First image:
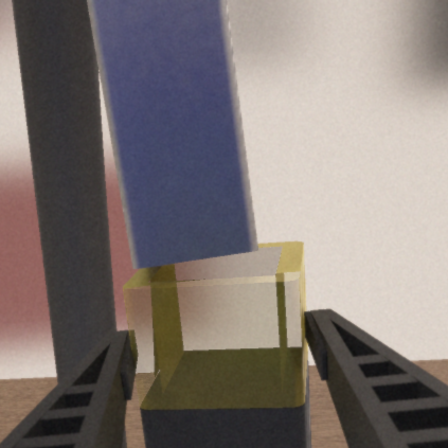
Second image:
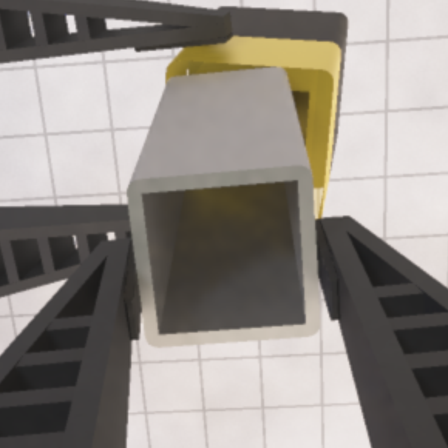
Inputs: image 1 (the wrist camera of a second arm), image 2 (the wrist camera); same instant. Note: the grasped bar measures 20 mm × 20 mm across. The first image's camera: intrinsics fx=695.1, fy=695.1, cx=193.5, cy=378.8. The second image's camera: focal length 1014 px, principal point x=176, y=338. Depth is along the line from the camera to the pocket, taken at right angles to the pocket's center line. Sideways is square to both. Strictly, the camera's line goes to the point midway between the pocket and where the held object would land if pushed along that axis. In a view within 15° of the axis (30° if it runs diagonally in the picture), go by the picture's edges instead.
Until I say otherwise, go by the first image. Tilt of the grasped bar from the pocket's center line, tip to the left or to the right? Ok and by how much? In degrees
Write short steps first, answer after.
Tip at x=198, y=255
30 mm back along its center line: x=169, y=65
If it were straight, that would be at x=179, y=60
The difference has a component of 10.3 px to the left
At about 6.44 px/mm, that's 10.3 / 6.44 = 1.6 mm
Its back end leans asin(1.6 / 30) = 3° that way, so its tip points to the right
Answer: Right, 3 deg
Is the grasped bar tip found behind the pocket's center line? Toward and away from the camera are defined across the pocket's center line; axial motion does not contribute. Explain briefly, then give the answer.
The first image: tip at x=198, y=255, pocket at x=219, y=263
The second image: tip at x=230, y=131, pocket at x=245, y=147
Let g be the gap along the axis, d the offset away from the first image's camera, and s the offset to the right in the first image
s ≈ -3.5 mm
In the first image it looks 1.6 mm out along the axis: 0.97 g + 0.23 d = 1.6
In the second image it looks -3.3 mm across the axis (right is positive): 0.86 d + 0.5 s = -3.3
Solving: g = 2.1 mm, d = -1.8 mm
Answer: No
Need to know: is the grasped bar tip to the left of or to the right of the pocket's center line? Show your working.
Tip at x=198, y=255, pocket at x=219, y=263
Gap along the axis ≈ 2.1 mm
Pushed straight in, it lands at x=199, y=267
Its miss has a component of 20.5 px to the left
Scale that way ≈ 5.85 px/mm
Offset = 20.5 / 5.85 = 3.5 mm
Answer: Left
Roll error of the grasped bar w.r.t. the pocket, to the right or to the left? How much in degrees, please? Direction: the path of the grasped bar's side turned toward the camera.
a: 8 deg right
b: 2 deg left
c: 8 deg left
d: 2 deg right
a
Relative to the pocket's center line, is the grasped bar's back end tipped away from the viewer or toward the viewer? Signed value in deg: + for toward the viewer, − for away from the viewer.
-9
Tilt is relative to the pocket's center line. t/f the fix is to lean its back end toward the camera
true
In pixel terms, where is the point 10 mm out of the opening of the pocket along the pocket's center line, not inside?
x=214, y=204
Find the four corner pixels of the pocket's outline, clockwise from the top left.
x=173, y=252, x=282, y=246, x=275, y=275, x=148, y=282
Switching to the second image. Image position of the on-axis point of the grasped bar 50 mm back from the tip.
x=227, y=221
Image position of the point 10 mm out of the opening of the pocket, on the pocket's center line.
x=236, y=165
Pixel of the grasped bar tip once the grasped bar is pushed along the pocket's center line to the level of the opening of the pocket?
x=232, y=128
